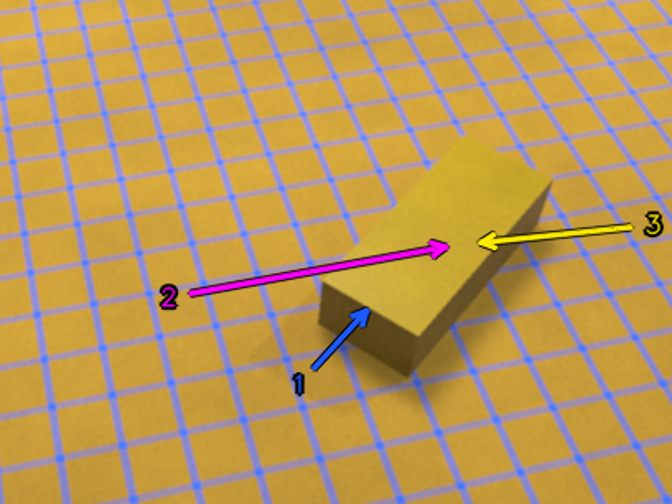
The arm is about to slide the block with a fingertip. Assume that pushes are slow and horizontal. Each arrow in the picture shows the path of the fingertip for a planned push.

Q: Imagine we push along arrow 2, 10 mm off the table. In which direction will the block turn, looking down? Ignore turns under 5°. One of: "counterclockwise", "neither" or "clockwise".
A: counterclockwise
